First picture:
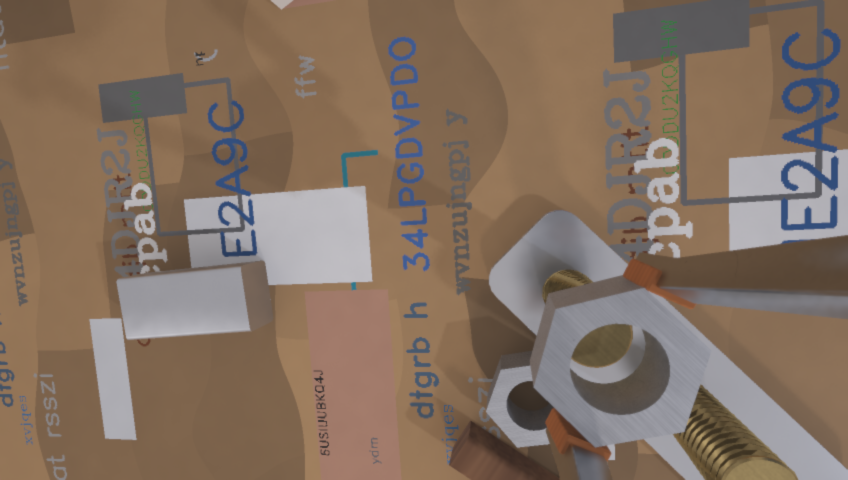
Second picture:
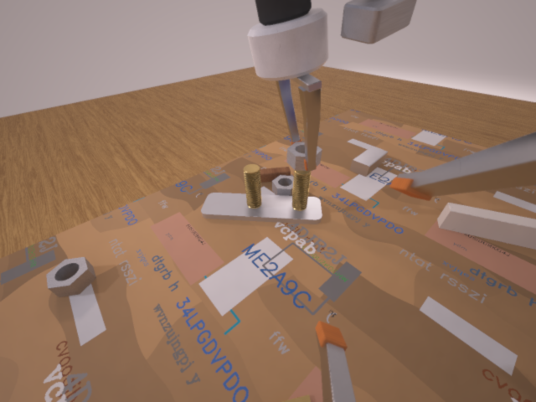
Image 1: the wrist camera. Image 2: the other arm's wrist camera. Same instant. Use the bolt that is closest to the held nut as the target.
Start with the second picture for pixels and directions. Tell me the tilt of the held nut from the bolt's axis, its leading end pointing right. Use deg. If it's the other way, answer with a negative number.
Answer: 0

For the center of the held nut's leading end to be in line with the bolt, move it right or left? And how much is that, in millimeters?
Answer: 0.0 mm
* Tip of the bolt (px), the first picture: (595, 334)
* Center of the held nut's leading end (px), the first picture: (602, 344)
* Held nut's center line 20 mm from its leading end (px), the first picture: (618, 369)
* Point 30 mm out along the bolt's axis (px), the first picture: (618, 368)
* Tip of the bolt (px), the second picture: (302, 169)
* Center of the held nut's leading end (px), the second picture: (303, 162)
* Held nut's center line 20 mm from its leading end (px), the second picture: (304, 149)
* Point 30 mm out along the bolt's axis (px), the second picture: (304, 149)
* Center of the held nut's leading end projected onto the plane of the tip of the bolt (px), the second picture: (302, 169)
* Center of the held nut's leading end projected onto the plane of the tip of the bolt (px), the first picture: (595, 334)

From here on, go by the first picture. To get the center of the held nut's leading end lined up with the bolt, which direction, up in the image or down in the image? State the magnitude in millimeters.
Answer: 0.0 mm
